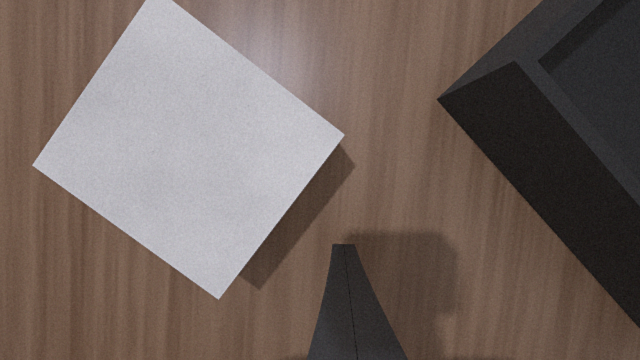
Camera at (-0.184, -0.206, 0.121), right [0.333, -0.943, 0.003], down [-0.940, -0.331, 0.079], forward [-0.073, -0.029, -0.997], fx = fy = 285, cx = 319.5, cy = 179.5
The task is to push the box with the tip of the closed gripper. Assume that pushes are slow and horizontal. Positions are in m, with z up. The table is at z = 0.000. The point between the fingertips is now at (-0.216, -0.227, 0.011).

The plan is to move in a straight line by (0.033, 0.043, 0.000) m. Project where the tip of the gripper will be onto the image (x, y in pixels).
(267, 135)

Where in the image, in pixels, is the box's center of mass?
(208, 151)

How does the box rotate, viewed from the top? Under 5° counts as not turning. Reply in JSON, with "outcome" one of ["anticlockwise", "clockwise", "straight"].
{"outcome": "anticlockwise"}

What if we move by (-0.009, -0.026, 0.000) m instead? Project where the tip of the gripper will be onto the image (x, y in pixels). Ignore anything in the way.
(395, 291)

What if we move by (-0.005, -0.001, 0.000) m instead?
(341, 264)
